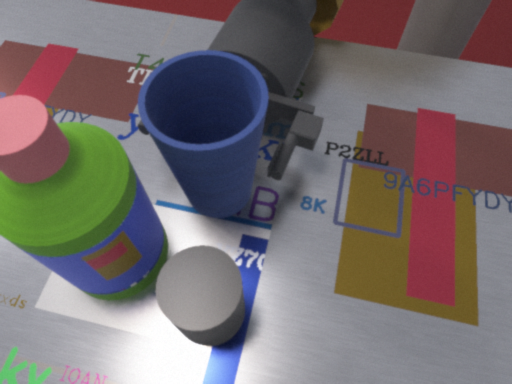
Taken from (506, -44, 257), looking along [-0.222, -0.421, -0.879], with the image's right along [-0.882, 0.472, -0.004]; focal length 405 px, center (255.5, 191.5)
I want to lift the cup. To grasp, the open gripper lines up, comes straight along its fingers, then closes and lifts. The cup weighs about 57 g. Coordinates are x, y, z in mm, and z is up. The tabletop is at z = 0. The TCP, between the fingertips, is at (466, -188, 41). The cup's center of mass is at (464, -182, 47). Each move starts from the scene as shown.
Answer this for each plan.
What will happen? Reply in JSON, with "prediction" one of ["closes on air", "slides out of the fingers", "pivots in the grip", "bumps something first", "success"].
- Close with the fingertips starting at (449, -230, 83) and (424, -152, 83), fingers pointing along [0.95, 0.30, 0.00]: {"prediction": "slides out of the fingers"}
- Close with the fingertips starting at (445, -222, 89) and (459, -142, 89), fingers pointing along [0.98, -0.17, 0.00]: {"prediction": "success"}
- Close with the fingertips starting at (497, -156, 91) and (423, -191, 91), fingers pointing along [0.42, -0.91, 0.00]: {"prediction": "success"}
